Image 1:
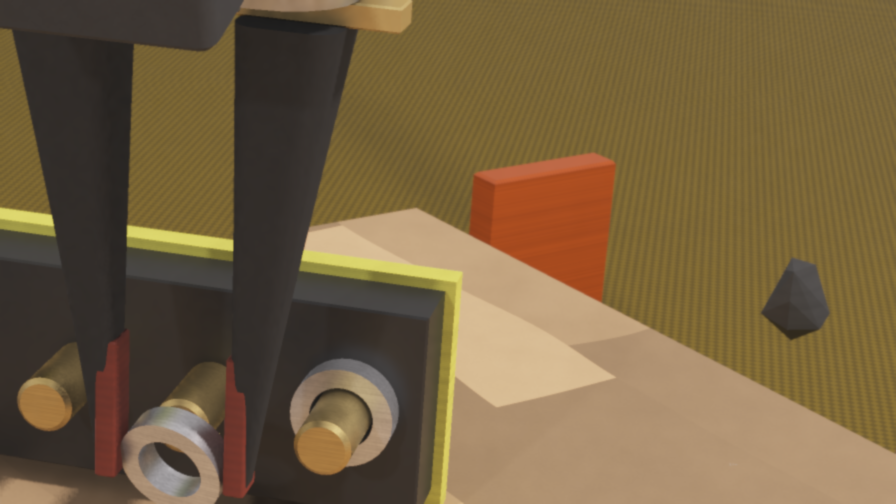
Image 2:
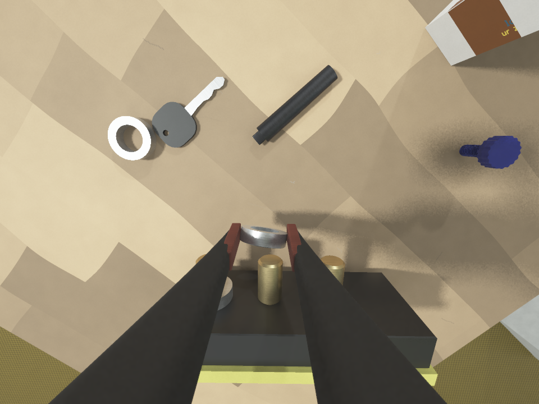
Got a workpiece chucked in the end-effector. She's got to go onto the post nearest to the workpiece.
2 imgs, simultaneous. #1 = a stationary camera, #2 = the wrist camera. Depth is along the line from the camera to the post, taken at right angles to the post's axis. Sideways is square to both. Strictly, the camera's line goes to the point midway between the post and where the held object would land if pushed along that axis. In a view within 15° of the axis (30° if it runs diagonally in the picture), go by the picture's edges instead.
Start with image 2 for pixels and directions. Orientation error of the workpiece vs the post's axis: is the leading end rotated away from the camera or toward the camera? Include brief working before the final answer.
If it were straight, the workpiece would be seen about 64° from end-on
It's seen about 80° from end-on
Its rear end leans 80 - 64 = 16° away from the camera, so its leading end points toward the camera
So: toward
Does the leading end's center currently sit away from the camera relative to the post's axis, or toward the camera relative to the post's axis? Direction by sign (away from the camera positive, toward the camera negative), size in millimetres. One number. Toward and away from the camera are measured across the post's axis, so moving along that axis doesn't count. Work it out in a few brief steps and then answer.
Image 2: leading end at (262, 242), post at (270, 259)
Image 1: leading end at (184, 449), post at (180, 427)
Let g be the gap along the axis, d the offset away from image 2's camera, and s the offset to the right in image 2
s ≈ -5.1 mm
In image 2 it looks 9.8 mm out along the axis: 0.87 g + 0.5 d + 0.01 s = 9.8
In image 1 it looks 4.4 mm across the axis (right is positive): 0.56 d - 0.83 s = 4.4
Solving: g = 11.2 mm, d = 0.3 mm
So: 0.3
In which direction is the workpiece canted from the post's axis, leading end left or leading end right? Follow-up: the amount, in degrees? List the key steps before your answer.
Leading end at (262, 242)
10 mm back along its center line: (265, 226)
If it were straight, that would be at (262, 227)
The difference has a component of 2.5 px right
At about 1.68 px/mm, that's 2.5 / 1.68 = 1.5 mm
Its rear end leans asin(1.5 / 10) = 9° that way, so its leading end points left
So: left, 9 deg
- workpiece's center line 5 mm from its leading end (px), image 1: (175, 462)
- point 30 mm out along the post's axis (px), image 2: (271, 213)
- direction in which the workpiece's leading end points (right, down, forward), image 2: [-0.17, 0.99, 0.00]
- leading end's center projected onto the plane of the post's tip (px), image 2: (262, 259)
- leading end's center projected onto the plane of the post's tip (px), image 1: (198, 431)
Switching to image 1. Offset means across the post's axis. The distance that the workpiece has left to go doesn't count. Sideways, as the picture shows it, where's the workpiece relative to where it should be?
Too far right
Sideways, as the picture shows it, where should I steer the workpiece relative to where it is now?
Further left
